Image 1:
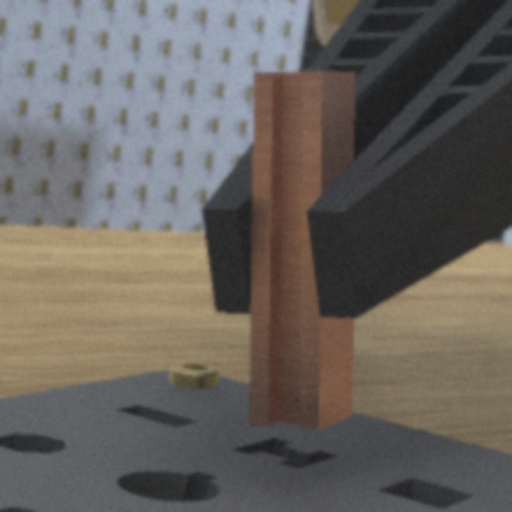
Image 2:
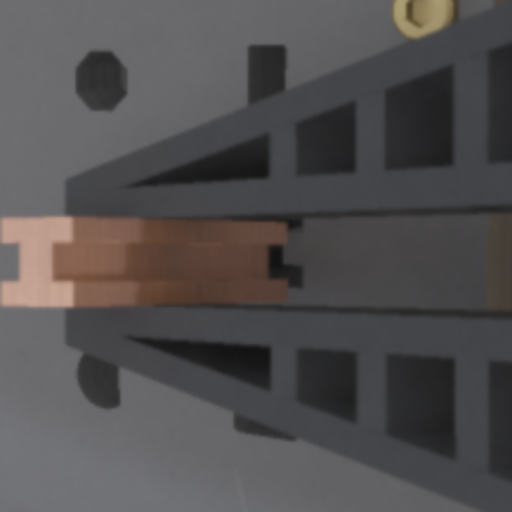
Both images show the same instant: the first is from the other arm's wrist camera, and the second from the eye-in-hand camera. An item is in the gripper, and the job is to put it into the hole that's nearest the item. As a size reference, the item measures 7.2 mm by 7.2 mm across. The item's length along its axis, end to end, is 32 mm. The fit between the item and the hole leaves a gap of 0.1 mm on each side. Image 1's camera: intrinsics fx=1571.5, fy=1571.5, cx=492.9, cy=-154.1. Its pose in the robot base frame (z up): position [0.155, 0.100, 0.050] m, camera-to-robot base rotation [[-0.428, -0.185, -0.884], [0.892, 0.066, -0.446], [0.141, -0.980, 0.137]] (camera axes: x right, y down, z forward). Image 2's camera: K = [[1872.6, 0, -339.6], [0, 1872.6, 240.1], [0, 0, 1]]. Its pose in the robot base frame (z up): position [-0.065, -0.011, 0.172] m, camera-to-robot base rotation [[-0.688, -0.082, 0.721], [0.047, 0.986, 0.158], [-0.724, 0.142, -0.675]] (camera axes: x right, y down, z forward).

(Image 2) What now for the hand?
Swing the item's tail end 9 degrees toward the bottom of the picture, pivoting on its tip. Turn it 5 degrees clockwise, as seen from its tail end. Shift the item 1.0 mm toward the top of the picture. Then slide it straight in.
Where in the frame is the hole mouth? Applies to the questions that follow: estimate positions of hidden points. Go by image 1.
(285, 452)
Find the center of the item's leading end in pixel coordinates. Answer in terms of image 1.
(301, 420)
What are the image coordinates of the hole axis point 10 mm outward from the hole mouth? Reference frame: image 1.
(302, 343)
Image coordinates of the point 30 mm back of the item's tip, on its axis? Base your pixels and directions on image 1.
(304, 96)
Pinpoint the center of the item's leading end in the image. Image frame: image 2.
(252, 262)
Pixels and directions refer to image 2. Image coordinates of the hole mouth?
(266, 246)
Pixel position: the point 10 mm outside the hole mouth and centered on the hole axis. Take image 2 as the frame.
(210, 262)
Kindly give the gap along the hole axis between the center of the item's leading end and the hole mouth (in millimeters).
3.1 mm
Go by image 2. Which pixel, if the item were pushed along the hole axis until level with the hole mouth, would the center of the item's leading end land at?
(269, 257)
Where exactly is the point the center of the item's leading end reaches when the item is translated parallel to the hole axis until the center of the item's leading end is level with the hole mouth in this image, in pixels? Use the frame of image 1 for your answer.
(296, 454)
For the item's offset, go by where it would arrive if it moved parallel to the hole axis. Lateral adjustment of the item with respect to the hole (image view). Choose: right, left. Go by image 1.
Left
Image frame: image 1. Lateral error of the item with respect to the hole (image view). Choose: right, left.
Right
